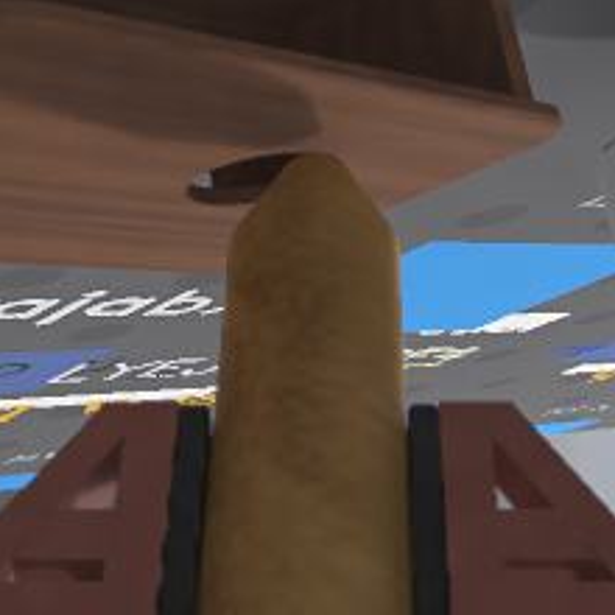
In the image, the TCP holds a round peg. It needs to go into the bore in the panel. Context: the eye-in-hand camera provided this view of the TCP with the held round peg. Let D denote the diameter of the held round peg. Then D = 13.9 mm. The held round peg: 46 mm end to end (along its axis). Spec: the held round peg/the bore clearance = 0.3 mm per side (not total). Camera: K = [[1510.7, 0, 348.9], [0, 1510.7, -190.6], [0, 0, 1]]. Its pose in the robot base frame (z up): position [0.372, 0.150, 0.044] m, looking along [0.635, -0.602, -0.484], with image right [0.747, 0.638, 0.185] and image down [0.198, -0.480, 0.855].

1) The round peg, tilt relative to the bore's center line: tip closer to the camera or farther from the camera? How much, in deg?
Farther, 29 deg
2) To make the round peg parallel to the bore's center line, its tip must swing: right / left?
Left
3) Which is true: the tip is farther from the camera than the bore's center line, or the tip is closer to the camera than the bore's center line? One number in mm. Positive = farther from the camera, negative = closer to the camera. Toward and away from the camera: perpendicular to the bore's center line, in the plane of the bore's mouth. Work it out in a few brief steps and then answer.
Tip at (316, 178), bore at (264, 179)
Gap along the axis ≈ 3.0 mm
Pushed straight in, it lands at (310, 143)
Its miss has a component of 26.6 px closer to the camera
Scale that way ≈ 3.29 px/mm
Offset = 26.6 / 3.29 = 8.1 mm
Final answer: -8.1
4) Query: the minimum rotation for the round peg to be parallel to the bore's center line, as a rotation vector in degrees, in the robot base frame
[15, 26, 0]
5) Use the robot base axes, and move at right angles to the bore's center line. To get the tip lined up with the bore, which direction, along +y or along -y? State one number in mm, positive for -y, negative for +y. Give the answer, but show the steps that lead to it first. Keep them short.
Move right ≈ -4.5 mm, along [0.75, 0.66, 0.00]
Move farther from the camera ≈ 8.1 mm, along [0.66, -0.75, 0.00]
y: -4.5 × 0.66 + 8.1 × -0.75 = -9.0 mm
Final answer: 9.0
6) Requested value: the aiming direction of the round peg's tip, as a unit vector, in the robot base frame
[0.43, -0.26, -0.86]
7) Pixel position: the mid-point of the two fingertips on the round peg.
(309, 420)
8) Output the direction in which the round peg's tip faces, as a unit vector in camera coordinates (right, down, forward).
[0.00, -0.53, 0.85]
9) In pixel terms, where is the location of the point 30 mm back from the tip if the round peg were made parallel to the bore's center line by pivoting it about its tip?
(385, 562)
